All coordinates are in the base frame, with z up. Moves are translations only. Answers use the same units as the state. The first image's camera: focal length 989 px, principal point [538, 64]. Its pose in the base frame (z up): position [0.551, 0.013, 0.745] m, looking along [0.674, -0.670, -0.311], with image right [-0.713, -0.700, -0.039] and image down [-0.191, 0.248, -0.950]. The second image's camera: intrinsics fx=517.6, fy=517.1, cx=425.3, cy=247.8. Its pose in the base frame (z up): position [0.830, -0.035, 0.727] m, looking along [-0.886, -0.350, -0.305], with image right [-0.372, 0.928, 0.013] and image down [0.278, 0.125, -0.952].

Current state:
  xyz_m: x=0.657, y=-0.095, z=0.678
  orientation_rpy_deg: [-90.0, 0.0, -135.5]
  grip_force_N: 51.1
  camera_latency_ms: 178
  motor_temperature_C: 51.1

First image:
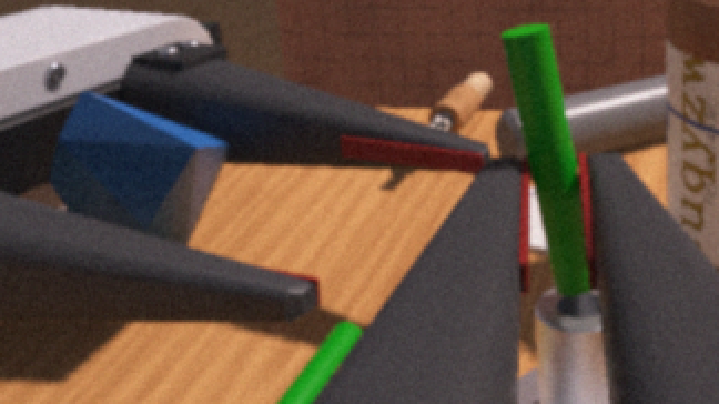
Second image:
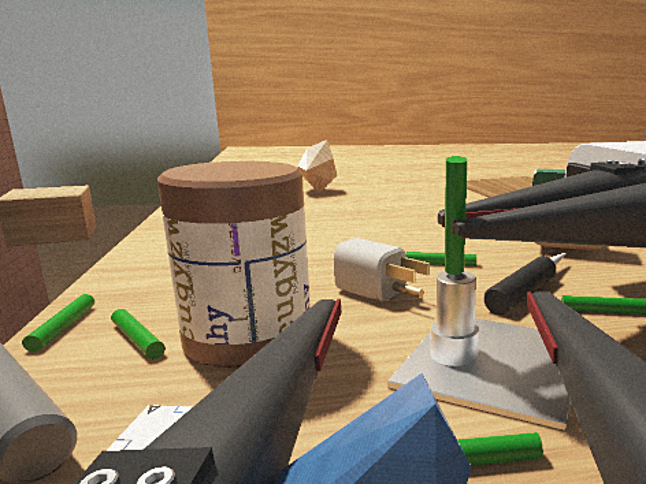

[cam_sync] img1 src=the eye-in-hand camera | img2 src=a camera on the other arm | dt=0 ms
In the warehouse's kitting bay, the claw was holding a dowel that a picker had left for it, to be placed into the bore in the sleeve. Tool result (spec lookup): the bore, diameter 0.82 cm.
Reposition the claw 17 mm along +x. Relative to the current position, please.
x=0.017, y=0.000, z=0.000

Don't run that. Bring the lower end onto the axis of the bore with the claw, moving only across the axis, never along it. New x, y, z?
x=0.656, y=-0.094, z=0.678
